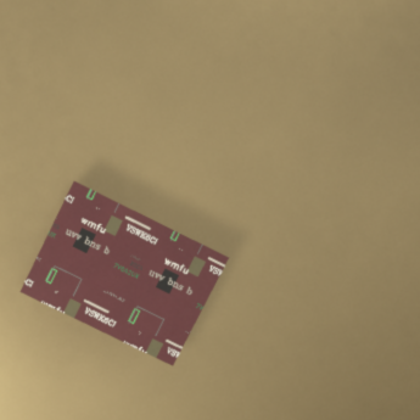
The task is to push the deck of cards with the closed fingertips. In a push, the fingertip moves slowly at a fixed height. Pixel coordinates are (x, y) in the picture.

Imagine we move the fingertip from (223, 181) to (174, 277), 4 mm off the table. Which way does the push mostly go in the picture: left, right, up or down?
down

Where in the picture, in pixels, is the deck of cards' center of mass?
(122, 273)

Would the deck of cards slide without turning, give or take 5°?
No
